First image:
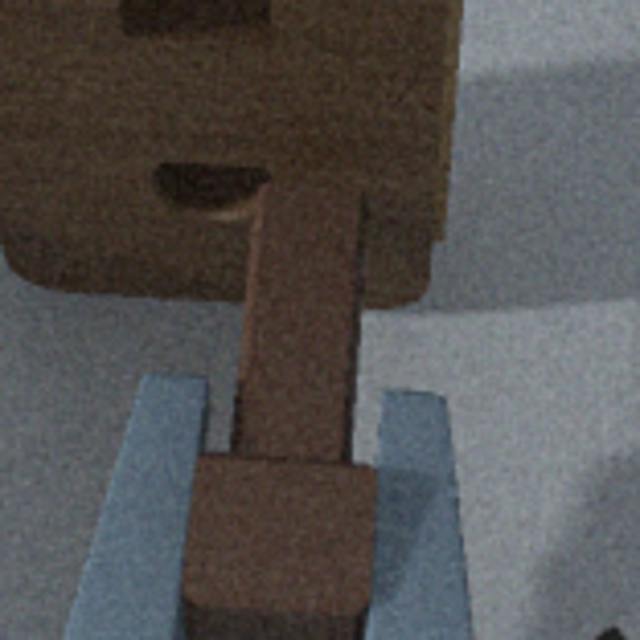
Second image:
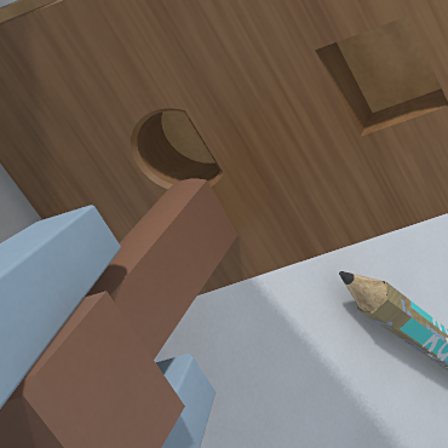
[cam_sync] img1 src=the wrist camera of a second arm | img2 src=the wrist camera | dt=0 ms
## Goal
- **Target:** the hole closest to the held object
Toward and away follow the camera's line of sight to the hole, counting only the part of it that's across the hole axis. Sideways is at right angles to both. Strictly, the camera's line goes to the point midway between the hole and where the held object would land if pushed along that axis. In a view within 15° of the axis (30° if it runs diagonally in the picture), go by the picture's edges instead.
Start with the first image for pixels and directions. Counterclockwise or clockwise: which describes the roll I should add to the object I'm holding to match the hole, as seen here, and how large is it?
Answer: Counterclockwise, 2.2°.
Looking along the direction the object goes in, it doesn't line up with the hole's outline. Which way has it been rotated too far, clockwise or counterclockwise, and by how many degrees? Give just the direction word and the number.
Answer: clockwise 2.2
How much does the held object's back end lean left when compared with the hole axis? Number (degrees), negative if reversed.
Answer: 0.0
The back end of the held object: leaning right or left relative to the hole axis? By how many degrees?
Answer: 0.0°
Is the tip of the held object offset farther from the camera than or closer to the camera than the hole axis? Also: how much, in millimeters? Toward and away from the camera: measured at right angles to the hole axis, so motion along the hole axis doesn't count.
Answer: 1.0 mm farther
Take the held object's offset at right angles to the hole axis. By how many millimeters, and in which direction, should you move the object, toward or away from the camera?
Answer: 1.0 mm toward the camera
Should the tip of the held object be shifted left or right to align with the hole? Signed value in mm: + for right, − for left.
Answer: -8.9
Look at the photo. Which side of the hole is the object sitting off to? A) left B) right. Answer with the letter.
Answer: B
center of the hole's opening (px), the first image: (215, 186)
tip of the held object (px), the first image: (312, 204)
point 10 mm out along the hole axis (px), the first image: (203, 283)
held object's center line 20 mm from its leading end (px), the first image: (295, 402)
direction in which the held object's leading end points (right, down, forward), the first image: [0.07, -0.85, 0.52]
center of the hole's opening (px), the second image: (179, 151)
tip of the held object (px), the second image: (202, 214)
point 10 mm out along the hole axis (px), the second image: (140, 191)
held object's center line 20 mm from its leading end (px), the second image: (125, 311)
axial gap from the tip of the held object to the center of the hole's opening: 0.2 mm
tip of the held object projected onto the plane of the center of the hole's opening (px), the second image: (202, 213)
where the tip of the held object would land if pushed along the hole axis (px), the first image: (312, 202)
